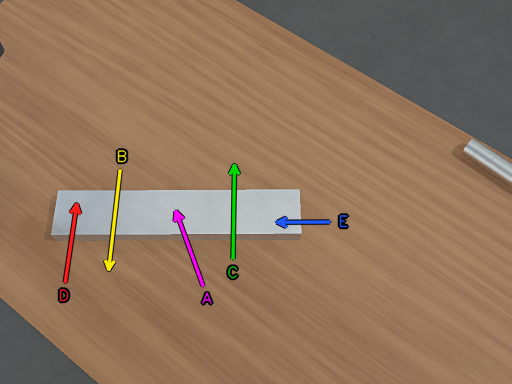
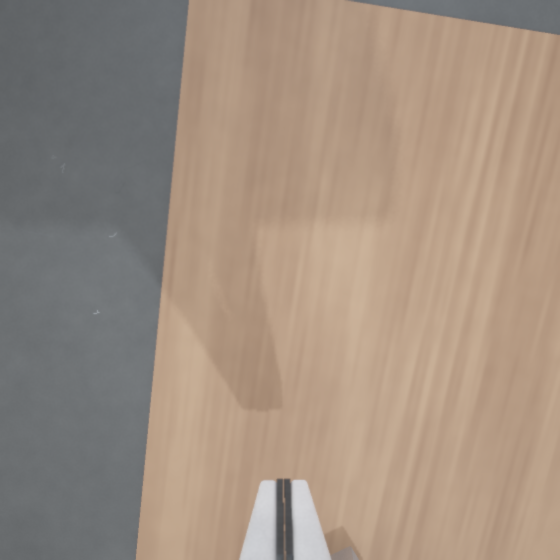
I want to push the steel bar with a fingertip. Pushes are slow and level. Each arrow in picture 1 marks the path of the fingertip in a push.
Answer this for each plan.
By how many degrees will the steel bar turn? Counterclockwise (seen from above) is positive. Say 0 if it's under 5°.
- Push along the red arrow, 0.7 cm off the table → -17
